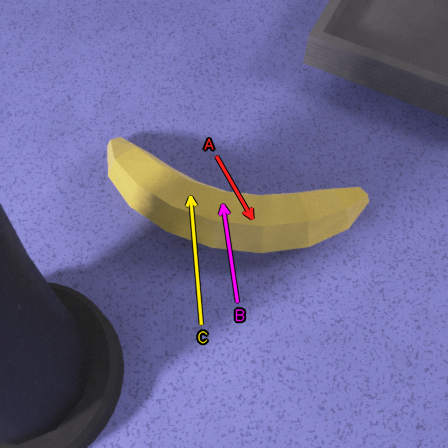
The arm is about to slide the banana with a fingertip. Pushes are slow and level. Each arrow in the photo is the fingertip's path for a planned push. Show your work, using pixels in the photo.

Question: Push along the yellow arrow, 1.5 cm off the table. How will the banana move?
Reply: Center of mass: (223, 205)
Path: (201, 323) to (190, 197)
Looking along the push, its line passes 1.8 cm left of the center of mass.
Pushing on the left turns it clockwise.
Answer: It slides, and turns clockwise by about 30° (seen from above).
